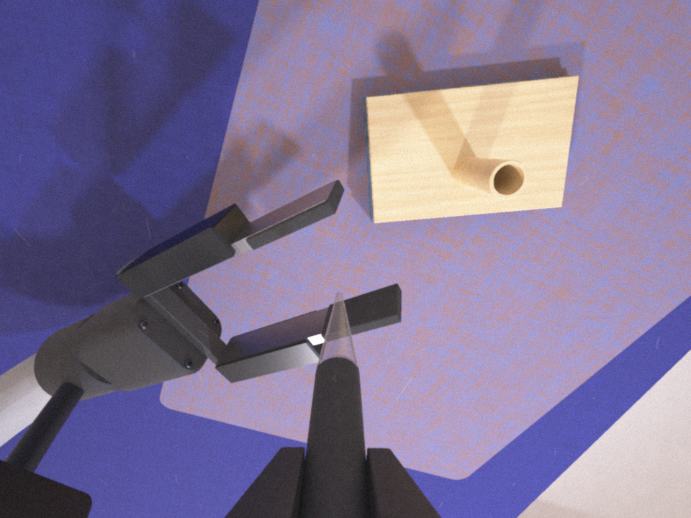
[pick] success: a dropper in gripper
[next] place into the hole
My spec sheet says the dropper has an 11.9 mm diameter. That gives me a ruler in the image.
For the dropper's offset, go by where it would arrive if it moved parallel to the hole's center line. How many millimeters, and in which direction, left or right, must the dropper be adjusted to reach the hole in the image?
76.0 mm, right

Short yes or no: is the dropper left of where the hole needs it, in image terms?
Yes

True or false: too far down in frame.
True

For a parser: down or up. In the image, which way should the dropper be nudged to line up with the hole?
up
